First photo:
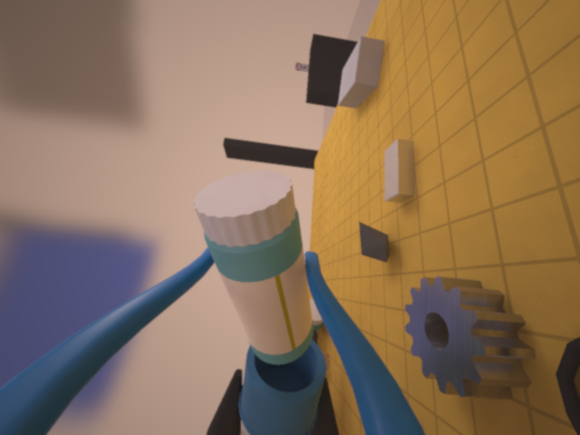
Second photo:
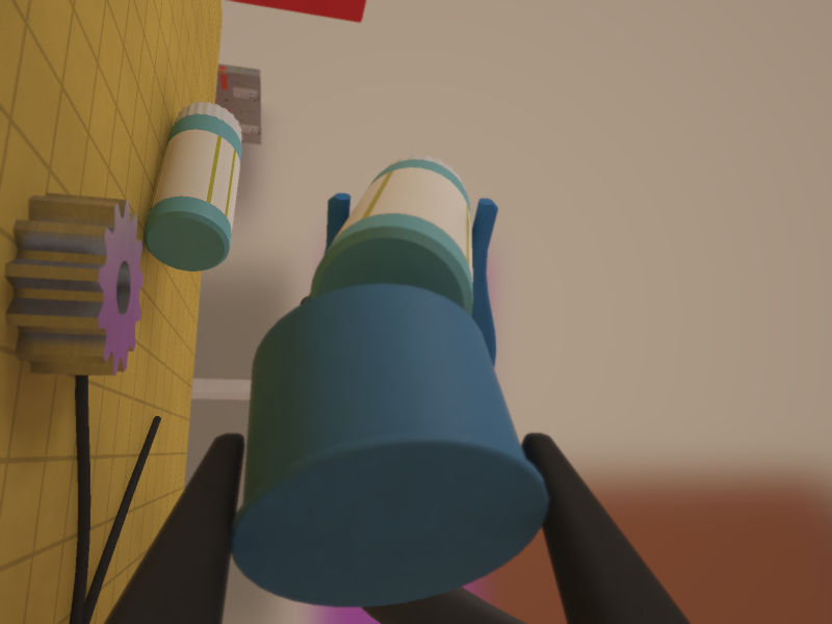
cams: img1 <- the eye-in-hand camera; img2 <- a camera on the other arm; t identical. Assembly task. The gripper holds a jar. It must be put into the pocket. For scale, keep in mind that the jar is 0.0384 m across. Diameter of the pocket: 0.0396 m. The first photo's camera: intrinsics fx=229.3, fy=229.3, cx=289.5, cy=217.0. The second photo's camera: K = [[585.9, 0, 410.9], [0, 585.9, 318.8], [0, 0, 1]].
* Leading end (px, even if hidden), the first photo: (281, 331)
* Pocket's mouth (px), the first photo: (286, 358)
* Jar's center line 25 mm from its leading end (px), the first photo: (274, 305)
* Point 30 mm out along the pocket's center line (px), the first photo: (293, 319)
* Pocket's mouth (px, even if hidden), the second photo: (372, 373)
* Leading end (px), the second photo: (389, 308)
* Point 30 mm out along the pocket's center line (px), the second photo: (359, 284)
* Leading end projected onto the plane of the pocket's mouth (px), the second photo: (400, 363)
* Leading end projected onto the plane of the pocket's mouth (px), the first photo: (277, 353)

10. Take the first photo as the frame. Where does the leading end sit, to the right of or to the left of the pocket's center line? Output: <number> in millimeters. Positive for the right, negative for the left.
-6

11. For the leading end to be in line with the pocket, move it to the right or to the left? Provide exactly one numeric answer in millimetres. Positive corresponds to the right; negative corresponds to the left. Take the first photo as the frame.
+6

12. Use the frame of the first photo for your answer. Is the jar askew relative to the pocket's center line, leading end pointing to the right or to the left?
Right

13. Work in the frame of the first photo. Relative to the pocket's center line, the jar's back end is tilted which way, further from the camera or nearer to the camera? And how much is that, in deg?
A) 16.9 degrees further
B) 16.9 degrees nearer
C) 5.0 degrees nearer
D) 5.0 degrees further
B

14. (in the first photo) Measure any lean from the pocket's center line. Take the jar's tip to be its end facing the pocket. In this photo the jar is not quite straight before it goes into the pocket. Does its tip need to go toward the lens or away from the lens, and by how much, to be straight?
Toward the lens, 16.9°

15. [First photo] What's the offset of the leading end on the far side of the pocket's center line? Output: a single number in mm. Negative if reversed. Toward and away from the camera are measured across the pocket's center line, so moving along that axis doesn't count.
+2

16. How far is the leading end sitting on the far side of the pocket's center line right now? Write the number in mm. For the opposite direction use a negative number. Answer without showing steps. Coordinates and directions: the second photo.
-2

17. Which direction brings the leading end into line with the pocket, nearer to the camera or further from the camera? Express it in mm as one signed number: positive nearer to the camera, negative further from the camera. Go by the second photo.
-2
